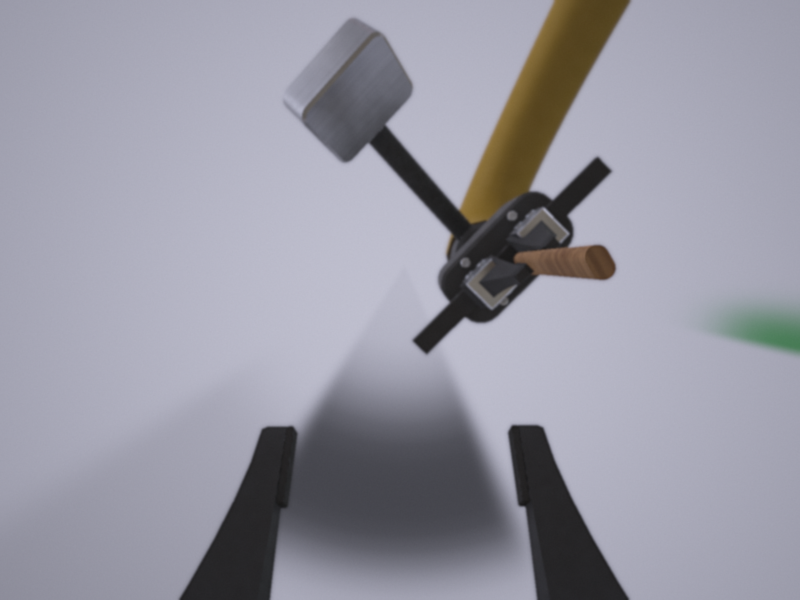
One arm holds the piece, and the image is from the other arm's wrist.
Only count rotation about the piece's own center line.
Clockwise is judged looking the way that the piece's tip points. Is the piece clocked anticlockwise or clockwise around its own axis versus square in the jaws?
Anticlockwise
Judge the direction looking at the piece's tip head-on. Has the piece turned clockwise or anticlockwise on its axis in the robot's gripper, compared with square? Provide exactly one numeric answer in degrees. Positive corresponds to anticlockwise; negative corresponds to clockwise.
-14
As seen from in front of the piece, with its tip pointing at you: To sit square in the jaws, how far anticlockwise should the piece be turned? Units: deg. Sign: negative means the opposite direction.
+14
